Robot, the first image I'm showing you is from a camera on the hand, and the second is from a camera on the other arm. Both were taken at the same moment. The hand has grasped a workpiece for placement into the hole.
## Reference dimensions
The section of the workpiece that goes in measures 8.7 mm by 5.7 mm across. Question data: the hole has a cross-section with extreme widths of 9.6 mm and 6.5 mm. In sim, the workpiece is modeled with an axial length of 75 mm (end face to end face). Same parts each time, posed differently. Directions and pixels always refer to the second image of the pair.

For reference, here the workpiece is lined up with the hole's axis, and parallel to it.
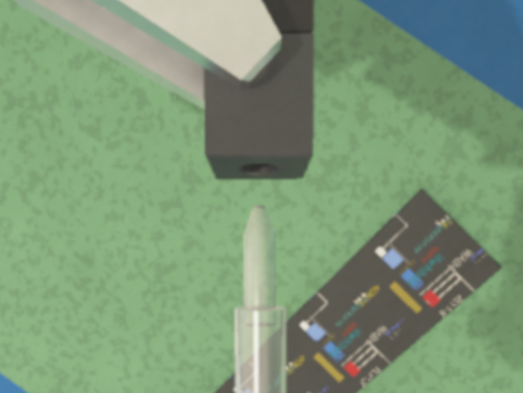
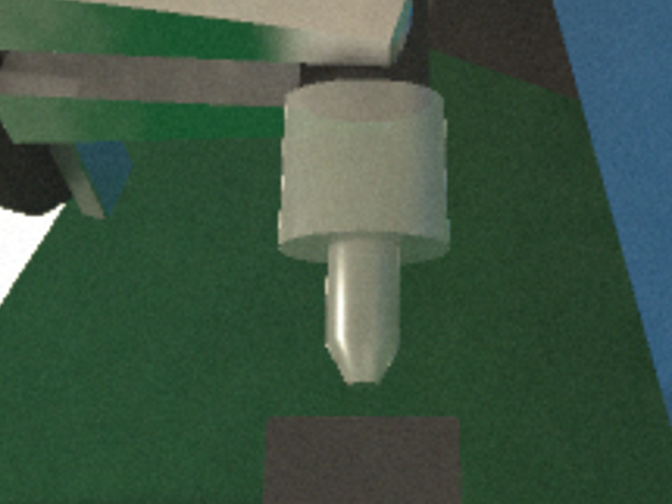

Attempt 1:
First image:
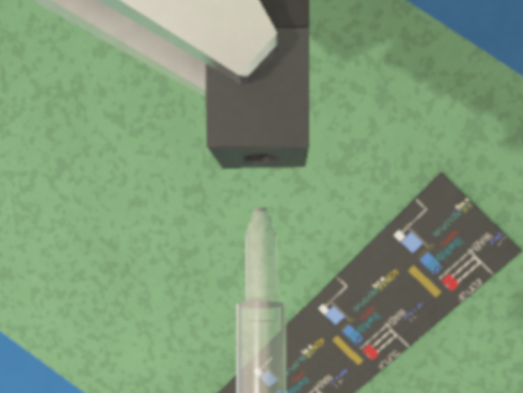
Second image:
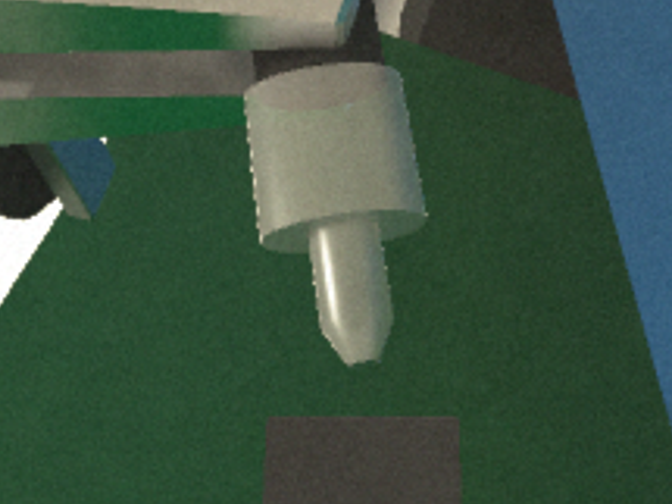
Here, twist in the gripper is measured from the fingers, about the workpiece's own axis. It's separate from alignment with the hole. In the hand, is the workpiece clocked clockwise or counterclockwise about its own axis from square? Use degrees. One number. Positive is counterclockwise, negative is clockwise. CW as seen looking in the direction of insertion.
0

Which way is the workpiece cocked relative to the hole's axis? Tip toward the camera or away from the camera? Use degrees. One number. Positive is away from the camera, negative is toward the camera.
0

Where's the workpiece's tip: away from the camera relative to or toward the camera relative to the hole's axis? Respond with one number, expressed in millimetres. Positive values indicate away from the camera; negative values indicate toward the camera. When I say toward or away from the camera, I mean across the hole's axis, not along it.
0
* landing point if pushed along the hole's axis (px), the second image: [362, 439]

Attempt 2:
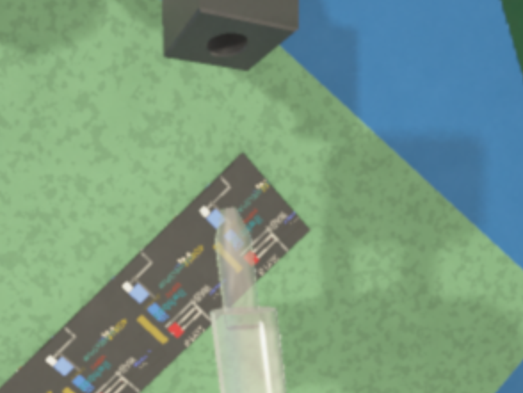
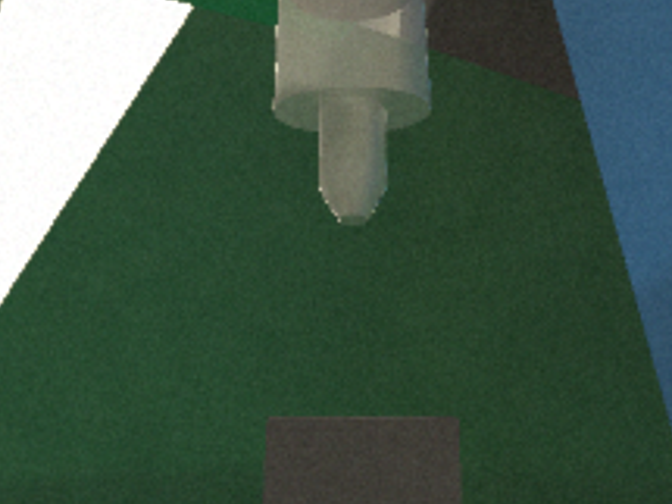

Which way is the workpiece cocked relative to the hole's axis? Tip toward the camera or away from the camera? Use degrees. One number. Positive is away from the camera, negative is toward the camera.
-7

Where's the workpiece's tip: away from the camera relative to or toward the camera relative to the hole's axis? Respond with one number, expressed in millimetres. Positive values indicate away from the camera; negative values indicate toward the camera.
0
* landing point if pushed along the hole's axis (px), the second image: [350, 438]

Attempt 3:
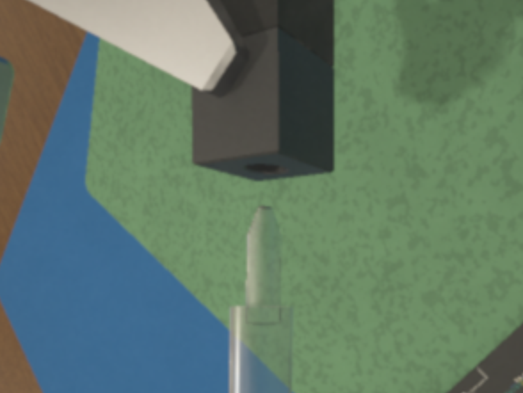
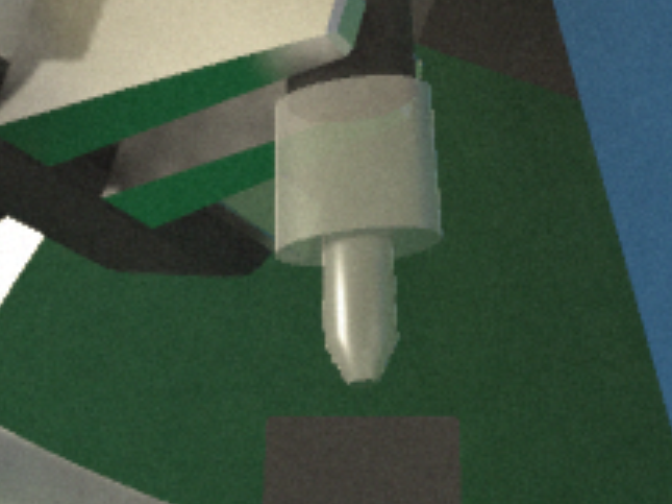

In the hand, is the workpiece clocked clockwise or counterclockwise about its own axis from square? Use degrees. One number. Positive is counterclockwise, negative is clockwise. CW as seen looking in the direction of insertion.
22

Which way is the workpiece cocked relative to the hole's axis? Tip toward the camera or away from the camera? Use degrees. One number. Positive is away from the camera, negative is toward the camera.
0

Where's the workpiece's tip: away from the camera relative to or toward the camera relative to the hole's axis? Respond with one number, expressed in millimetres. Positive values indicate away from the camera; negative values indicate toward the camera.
0
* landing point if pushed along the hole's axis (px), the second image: [362, 439]
